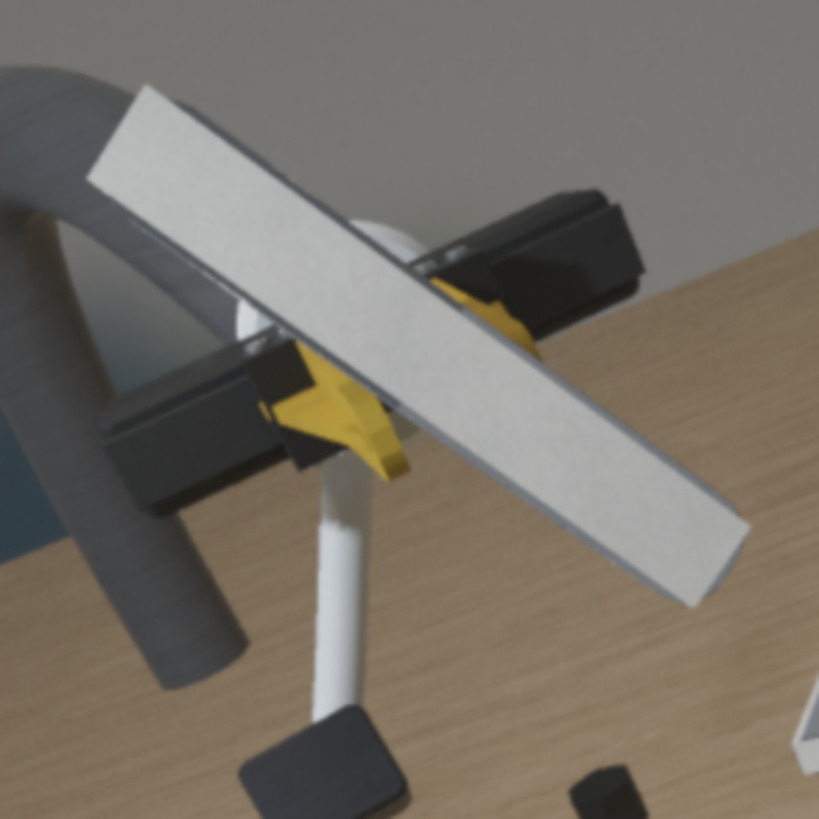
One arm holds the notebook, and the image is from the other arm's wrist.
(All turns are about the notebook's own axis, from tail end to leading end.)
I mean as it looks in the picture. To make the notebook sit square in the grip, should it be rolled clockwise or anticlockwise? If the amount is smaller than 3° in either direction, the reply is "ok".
Clockwise
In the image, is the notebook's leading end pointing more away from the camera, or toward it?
Toward
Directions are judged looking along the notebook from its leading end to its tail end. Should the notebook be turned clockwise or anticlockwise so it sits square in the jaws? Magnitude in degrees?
Clockwise, 29.9°
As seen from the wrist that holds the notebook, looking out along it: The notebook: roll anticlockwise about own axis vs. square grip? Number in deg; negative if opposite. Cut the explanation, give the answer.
-29.9
